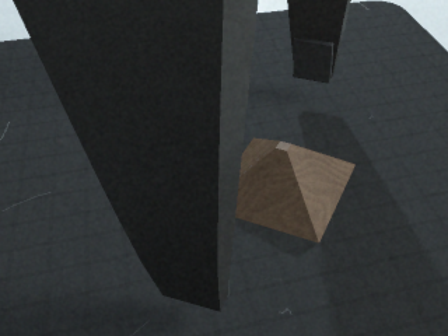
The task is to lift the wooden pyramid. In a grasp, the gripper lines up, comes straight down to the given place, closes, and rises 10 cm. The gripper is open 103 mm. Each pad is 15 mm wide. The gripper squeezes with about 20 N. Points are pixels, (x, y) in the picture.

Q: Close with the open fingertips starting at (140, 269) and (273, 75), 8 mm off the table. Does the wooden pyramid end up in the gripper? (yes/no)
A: no
